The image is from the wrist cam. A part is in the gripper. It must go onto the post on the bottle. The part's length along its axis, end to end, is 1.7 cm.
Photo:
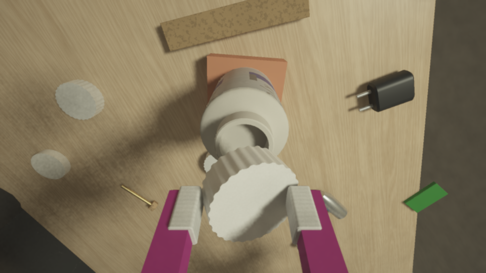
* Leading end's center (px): (244, 184)
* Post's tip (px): (244, 146)
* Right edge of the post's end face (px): (273, 146)
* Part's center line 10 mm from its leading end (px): (251, 195)
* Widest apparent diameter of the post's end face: 58 px
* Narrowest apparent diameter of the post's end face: 50 px
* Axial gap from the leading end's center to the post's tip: 36 mm
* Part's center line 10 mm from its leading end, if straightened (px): (244, 197)
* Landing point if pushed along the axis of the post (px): (244, 150)
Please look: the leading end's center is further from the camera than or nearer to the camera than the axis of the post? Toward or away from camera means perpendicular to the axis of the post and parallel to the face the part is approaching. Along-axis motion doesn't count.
Further
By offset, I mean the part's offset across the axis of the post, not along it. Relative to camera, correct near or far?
Near
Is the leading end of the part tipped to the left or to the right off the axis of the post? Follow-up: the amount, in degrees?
21° left
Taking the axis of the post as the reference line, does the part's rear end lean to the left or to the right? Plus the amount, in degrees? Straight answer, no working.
21° right
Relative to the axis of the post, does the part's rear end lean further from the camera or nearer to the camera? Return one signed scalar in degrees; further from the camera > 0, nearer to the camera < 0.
-3
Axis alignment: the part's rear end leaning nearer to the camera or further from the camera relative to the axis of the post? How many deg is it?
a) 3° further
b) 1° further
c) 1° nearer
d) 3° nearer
d
